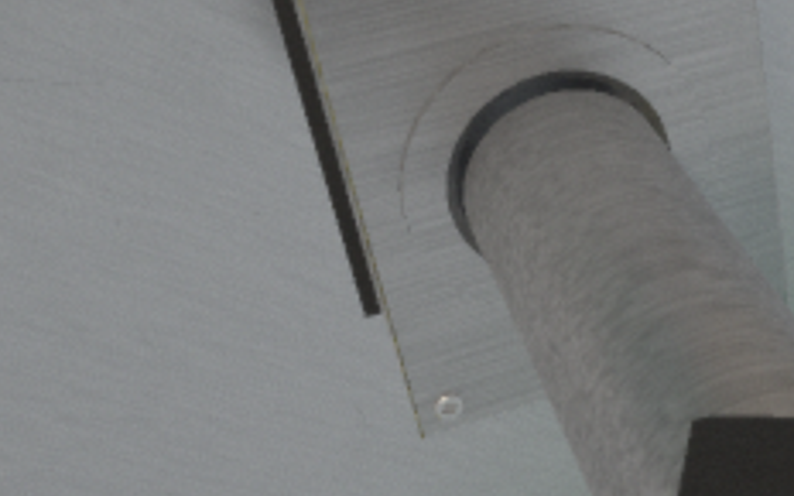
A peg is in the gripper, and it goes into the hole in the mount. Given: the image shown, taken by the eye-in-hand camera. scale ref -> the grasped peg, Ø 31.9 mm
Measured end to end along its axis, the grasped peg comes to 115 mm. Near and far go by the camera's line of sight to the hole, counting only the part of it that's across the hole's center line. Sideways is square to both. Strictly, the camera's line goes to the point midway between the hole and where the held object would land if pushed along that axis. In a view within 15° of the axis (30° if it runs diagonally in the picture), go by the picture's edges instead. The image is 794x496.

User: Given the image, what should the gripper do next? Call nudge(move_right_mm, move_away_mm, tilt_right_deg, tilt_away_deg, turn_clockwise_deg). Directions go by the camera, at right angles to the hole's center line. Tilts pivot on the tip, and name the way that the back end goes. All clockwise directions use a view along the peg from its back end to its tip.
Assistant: nudge(0.0, 0.0, 0, -1, 0)
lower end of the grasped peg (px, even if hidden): (563, 178)
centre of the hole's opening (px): (562, 176)
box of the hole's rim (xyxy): [458, 81, 660, 266]
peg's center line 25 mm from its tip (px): (609, 255)
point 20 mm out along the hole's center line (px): (598, 235)
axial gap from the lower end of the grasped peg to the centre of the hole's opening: 1 mm
